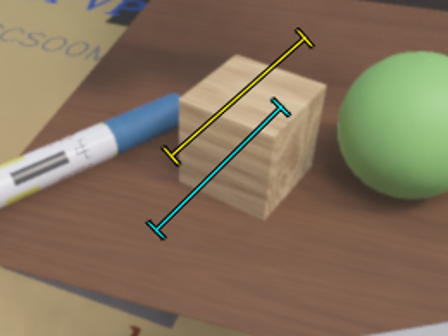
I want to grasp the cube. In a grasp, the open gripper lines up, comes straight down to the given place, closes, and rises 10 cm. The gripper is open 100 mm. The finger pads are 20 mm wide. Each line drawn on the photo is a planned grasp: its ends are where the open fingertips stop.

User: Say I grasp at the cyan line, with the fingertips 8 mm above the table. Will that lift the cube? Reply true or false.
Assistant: true
